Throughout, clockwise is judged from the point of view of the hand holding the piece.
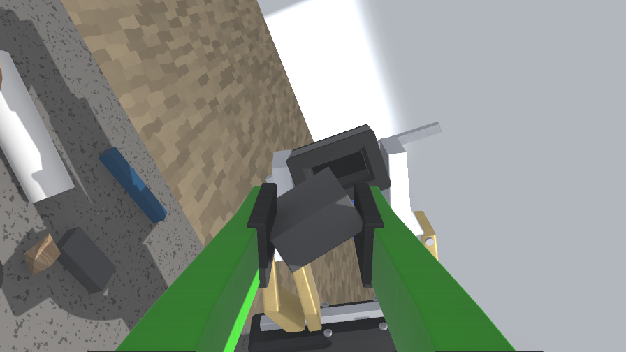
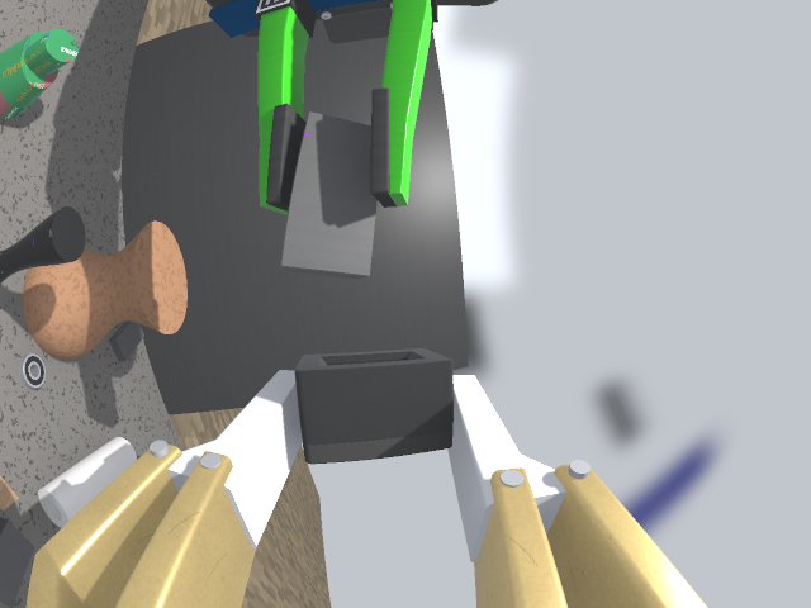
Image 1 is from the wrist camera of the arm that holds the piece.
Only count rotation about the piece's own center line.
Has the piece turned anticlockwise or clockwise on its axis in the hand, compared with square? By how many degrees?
31° anticlockwise
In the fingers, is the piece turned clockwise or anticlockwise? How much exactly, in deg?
31° anticlockwise
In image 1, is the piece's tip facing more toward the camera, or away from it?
away
